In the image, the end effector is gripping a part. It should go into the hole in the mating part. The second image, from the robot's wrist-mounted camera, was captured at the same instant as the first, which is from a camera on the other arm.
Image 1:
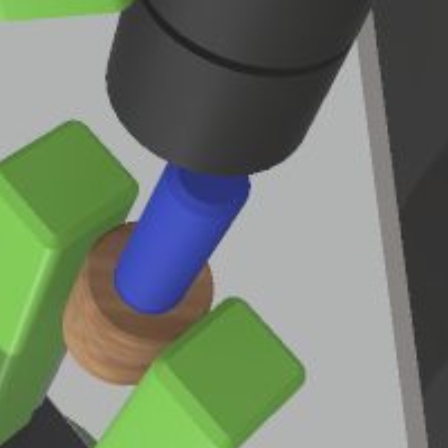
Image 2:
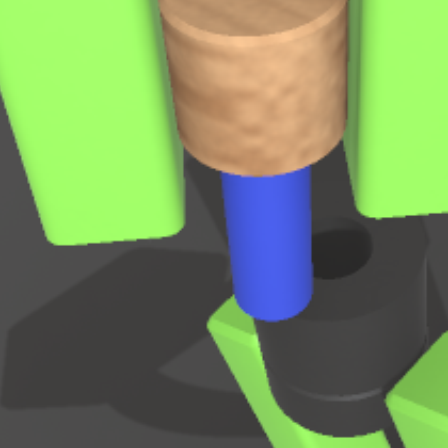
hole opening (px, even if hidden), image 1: (210, 89)
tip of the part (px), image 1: (211, 174)
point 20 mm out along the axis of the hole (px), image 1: (166, 204)
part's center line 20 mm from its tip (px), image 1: (156, 268)
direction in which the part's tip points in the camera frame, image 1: [0.31, -0.56, -0.77]
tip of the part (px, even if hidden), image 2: (273, 296)
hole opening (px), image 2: (331, 247)
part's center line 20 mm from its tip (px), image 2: (263, 147)
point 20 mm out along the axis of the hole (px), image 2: (312, 103)
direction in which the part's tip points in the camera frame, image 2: [0.06, 0.66, 0.75]
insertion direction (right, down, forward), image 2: [0.14, 0.64, 0.76]
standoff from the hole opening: 0.9 mm
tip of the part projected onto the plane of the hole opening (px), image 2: (274, 301)
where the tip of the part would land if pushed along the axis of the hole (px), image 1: (213, 168)
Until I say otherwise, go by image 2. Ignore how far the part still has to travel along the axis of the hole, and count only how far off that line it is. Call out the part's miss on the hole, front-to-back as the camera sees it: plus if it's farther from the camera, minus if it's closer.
-6.2 mm
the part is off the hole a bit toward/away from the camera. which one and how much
toward, 6.2 mm
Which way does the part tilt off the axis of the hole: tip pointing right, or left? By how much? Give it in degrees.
5 degrees left
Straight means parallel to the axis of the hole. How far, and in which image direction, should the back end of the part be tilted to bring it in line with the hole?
5° to the left
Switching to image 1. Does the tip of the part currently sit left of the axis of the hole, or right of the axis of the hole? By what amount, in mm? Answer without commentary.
3.0 mm right
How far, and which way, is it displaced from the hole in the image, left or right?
3.0 mm right
